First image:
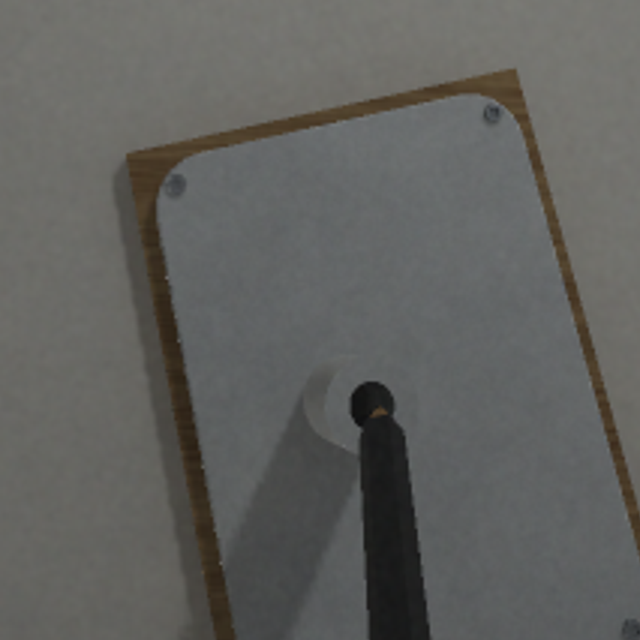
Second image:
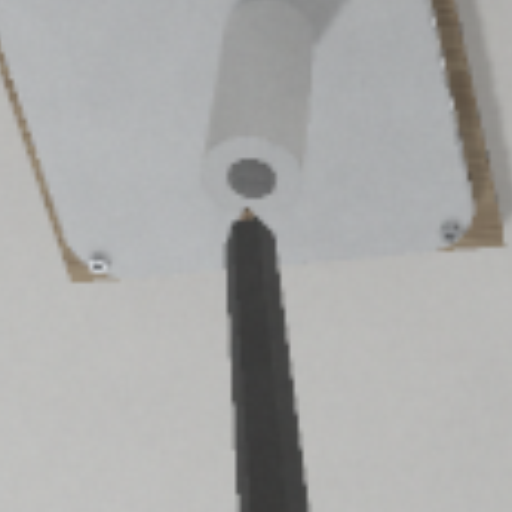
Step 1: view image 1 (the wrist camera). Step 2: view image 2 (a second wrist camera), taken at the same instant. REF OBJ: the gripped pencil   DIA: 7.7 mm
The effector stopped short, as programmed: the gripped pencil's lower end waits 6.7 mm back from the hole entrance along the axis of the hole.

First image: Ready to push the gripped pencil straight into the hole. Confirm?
Not yet. Swing the gripped pencil's rear end 7° right and 21° up in the image, pivoting on its leading end. Then push it straight in.
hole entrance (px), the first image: [372, 406]
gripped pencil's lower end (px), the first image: [379, 407]
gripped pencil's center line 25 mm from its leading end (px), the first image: [385, 474]
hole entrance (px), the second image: [251, 178]
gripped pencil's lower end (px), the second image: [247, 209]
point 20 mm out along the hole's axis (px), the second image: [240, 275]
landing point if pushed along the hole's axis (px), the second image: [250, 178]
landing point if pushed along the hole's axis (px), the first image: [373, 406]
